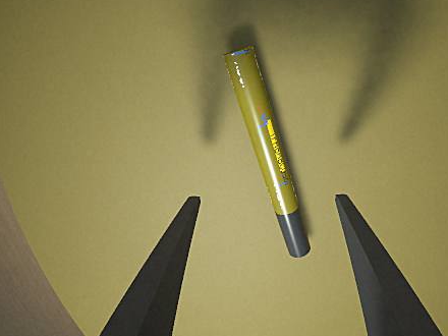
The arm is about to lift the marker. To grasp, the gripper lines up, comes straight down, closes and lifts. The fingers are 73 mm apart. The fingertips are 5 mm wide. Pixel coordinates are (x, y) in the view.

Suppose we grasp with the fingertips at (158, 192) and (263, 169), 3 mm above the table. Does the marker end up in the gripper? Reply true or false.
false
